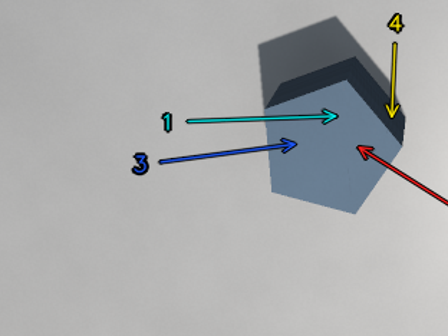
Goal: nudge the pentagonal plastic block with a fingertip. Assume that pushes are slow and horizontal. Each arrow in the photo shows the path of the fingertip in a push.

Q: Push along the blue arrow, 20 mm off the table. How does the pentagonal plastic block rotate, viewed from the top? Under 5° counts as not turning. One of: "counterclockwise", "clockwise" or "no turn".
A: no turn
